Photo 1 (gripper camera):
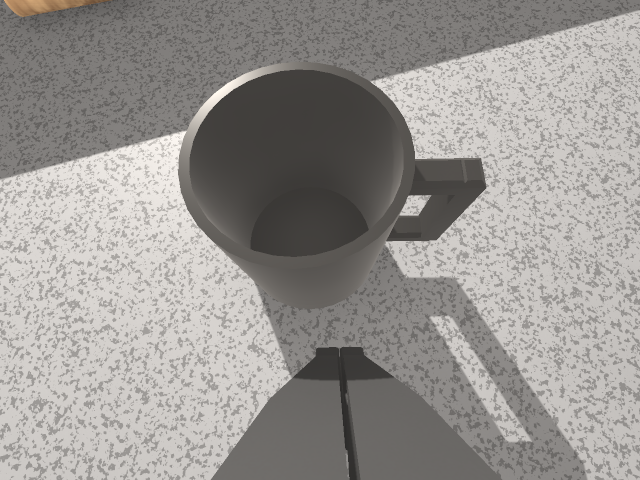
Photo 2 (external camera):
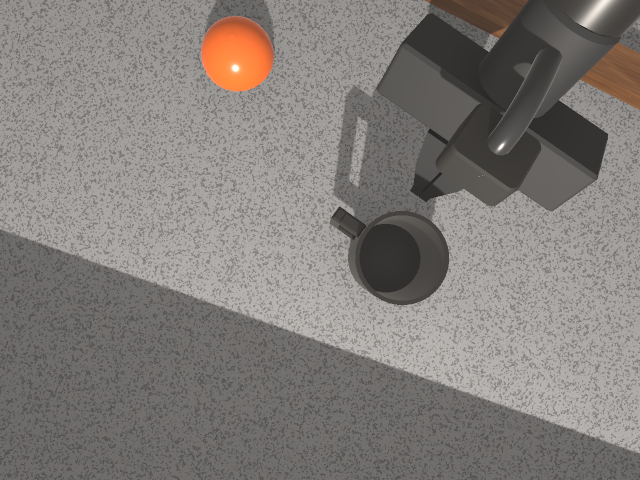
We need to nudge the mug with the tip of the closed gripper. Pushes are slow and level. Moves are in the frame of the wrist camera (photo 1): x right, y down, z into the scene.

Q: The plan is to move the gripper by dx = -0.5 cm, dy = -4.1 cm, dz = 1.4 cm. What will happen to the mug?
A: It slides along with almost no turn.

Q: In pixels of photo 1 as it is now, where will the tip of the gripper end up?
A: (327, 261)

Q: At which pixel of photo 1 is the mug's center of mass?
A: (319, 216)

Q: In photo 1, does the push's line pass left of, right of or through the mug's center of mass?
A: Through it
